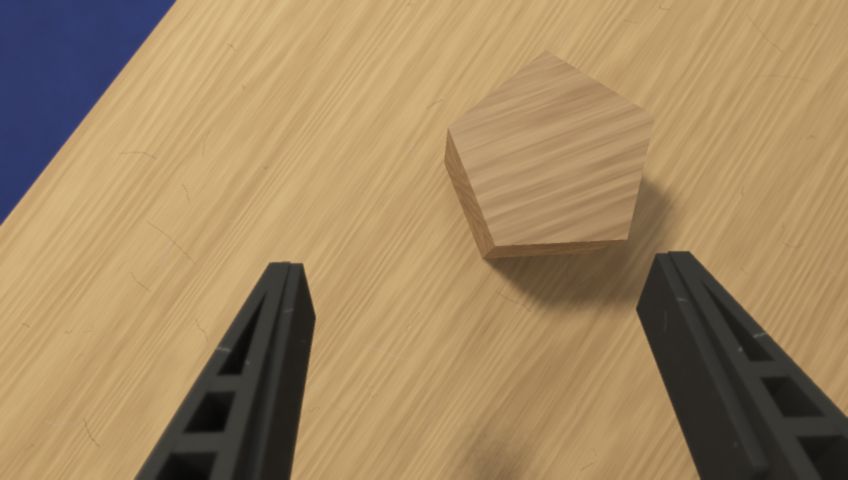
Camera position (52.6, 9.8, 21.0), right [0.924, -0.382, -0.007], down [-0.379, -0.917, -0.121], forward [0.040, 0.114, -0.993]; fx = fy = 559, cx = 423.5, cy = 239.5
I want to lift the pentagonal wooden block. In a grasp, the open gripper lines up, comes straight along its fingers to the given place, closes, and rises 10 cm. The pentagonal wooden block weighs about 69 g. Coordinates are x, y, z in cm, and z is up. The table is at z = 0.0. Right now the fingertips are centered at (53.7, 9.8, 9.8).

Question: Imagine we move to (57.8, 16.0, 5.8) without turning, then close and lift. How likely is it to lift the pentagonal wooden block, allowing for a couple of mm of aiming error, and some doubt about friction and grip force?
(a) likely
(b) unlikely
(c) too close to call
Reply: b

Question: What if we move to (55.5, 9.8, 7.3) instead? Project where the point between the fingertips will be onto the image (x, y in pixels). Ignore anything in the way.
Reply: (535, 261)

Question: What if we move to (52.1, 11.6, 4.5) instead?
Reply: (387, 258)

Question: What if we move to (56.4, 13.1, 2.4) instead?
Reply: (494, 174)

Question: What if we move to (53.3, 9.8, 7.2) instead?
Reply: (451, 296)

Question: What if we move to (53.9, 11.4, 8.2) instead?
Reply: (452, 220)

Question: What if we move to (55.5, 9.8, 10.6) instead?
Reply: (570, 247)
